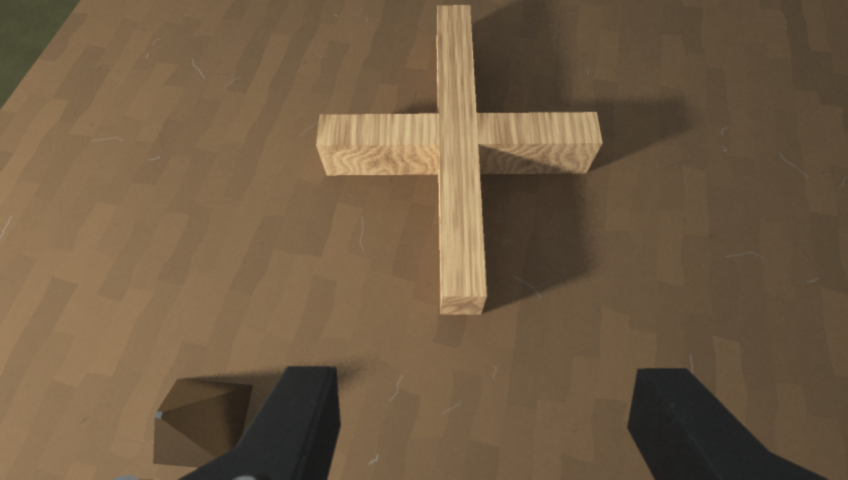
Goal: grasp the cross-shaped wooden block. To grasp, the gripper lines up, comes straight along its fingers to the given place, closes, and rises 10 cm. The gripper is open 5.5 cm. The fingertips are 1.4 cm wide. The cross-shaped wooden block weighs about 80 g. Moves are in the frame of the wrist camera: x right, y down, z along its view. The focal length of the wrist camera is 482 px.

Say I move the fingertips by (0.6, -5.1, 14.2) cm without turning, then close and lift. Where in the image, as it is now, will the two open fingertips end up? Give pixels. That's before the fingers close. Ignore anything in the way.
(402, 196) and (516, 196)

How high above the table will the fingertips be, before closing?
1.0 cm

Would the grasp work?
Yes
